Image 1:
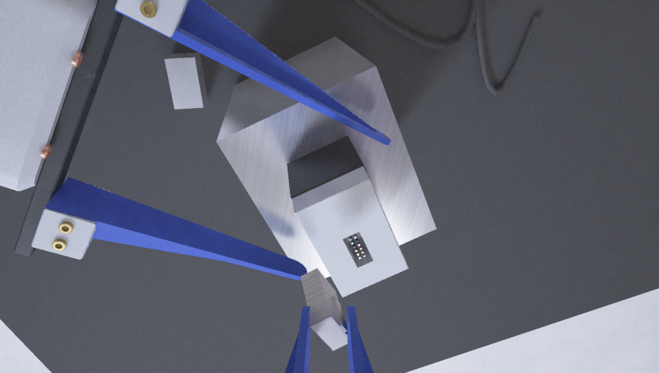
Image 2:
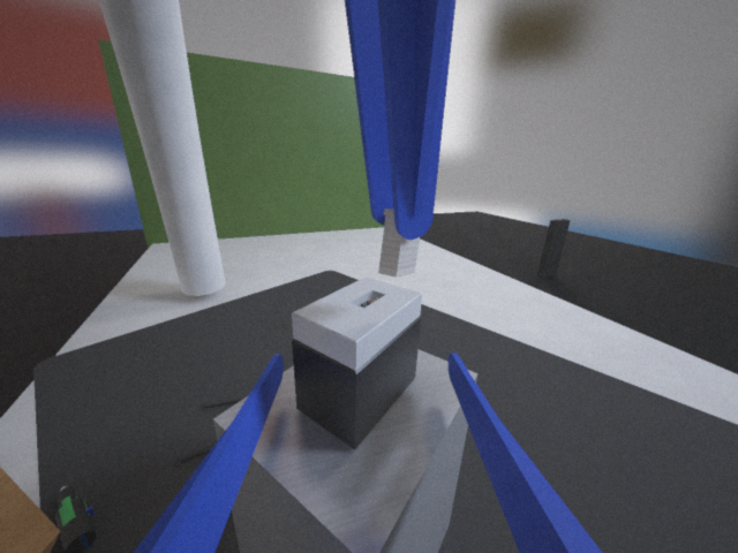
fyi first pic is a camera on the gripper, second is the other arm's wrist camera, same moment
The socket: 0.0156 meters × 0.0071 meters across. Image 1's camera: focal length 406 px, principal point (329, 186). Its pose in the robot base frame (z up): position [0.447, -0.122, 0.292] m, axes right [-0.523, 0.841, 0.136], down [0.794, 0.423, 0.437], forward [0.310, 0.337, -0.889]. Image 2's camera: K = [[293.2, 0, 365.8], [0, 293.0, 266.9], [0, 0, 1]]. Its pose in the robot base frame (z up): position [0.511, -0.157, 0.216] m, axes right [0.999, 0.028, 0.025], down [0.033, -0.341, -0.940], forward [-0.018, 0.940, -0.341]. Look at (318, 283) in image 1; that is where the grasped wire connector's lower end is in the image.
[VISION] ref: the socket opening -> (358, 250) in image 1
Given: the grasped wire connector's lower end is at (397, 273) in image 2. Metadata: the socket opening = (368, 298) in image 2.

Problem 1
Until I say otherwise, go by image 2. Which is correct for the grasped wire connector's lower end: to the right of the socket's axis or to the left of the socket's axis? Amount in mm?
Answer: Right, 10 mm
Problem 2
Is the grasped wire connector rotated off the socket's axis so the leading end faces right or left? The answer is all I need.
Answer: Left
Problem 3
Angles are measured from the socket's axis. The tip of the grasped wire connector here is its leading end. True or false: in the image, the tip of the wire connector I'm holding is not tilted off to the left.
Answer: False
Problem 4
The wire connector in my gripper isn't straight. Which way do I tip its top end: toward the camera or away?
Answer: Toward the camera.
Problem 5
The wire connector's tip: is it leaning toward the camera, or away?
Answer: toward
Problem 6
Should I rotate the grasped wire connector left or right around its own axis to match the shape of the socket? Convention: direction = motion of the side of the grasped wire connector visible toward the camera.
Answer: Left
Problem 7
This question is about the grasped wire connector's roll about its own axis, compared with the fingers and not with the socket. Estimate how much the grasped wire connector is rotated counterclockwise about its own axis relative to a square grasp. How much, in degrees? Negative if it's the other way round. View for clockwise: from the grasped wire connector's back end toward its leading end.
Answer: 25
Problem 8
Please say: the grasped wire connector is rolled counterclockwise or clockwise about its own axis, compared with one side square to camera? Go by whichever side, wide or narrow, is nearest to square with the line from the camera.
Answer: Clockwise
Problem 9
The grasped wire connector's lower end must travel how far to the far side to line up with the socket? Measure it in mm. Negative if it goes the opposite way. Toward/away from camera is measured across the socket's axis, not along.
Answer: 14
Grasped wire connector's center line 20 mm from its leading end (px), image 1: (331, 332)
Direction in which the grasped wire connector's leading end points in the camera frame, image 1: [-0.23, -0.57, 0.79]
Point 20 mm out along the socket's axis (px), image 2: (370, 251)
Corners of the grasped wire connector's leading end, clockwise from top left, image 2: (378, 273), (398, 269), (414, 272), (396, 277)
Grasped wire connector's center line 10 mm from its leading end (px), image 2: (401, 243)
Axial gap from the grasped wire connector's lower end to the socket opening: 17 mm
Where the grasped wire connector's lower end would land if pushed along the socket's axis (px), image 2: (394, 317)
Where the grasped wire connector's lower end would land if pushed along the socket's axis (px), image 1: (313, 254)
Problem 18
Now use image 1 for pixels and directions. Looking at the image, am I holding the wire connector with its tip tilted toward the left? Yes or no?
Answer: Yes
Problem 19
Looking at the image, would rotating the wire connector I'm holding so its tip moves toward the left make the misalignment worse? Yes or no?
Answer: Yes
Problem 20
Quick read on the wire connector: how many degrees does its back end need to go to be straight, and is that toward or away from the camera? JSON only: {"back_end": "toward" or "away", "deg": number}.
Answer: {"back_end": "toward", "deg": 10}
